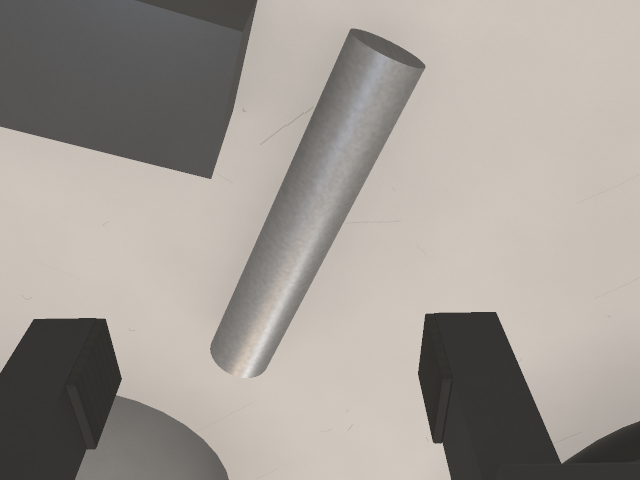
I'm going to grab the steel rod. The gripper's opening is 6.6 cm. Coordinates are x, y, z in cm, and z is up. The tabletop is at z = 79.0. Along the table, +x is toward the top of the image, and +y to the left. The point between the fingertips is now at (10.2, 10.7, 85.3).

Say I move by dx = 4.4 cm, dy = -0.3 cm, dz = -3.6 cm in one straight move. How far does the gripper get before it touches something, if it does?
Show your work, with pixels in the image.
Path of the gripper's tip: (268, 346) to (280, 94)
Height above the table: 6.3 cm to 2.6 cm
After 3.6 cm, a finger hits the block at (118, 149).
Answer: About 3.6 cm

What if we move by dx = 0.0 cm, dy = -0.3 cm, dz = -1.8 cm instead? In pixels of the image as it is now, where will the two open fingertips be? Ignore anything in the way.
(147, 297) and (420, 293)

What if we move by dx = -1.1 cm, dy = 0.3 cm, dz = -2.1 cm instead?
(133, 325) and (391, 321)

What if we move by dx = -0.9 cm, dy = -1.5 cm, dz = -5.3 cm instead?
(221, 248) and (438, 245)

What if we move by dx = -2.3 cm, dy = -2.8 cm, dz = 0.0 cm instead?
(250, 420) and (526, 415)

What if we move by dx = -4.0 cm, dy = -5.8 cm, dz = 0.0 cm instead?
(373, 463) and (630, 458)

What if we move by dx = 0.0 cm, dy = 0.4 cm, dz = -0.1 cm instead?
(97, 346) and (402, 342)

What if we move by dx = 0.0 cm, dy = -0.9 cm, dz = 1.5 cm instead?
(138, 401) and (478, 395)

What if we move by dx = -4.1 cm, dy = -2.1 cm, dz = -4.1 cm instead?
(242, 352) and (452, 348)
